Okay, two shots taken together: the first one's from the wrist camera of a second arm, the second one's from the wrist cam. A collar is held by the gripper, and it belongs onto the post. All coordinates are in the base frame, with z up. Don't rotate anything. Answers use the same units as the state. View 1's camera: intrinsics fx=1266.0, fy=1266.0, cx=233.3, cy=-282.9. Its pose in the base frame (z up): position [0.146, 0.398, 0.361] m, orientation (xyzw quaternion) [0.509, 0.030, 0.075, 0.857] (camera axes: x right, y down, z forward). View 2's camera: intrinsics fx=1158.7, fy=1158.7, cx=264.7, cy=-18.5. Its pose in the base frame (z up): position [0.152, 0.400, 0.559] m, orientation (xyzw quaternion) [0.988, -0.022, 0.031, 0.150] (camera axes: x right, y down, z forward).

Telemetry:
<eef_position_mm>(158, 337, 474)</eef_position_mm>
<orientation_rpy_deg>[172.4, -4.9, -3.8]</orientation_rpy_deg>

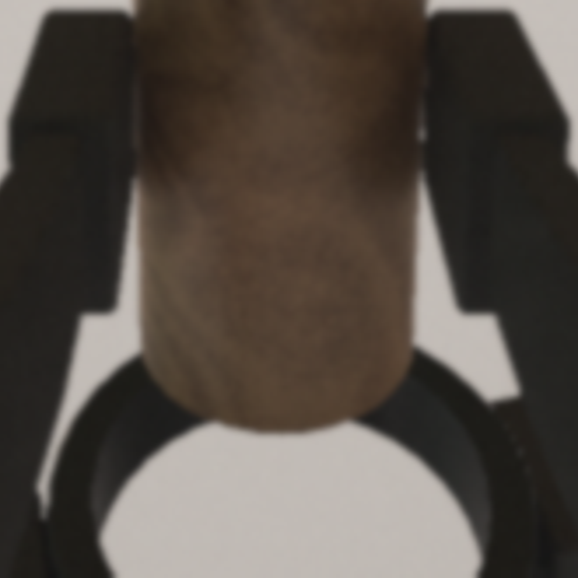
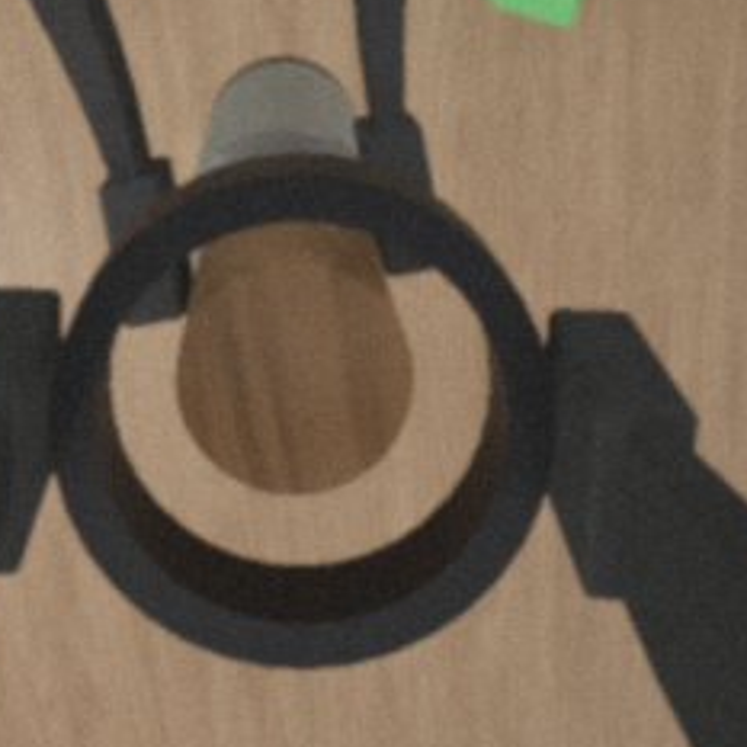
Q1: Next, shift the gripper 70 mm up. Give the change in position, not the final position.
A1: (0, 0, 70)
